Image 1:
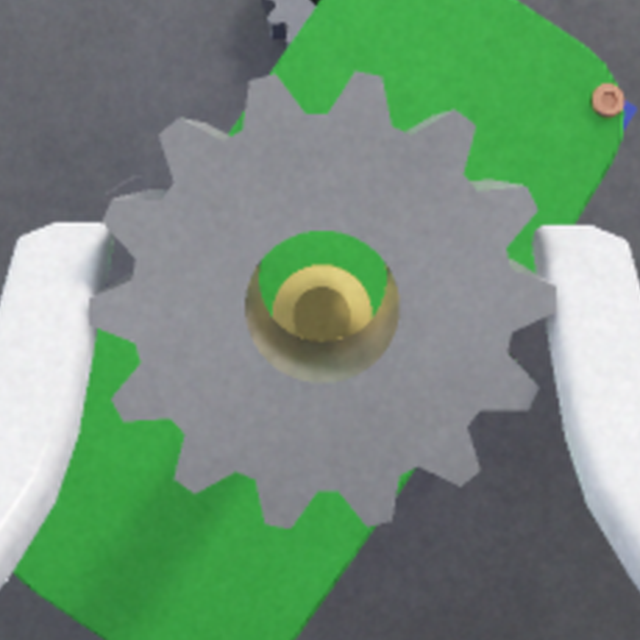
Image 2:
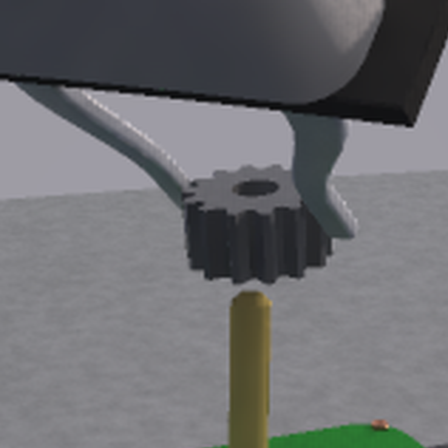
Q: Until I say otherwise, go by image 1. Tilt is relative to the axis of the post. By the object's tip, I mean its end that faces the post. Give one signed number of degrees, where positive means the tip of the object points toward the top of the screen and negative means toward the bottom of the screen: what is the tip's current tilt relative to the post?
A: 8
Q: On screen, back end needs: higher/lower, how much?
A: Higher, 8°
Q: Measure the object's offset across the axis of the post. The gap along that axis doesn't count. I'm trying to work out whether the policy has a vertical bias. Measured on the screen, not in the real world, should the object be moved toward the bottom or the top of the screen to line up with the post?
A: Bottom
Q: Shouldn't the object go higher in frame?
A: No
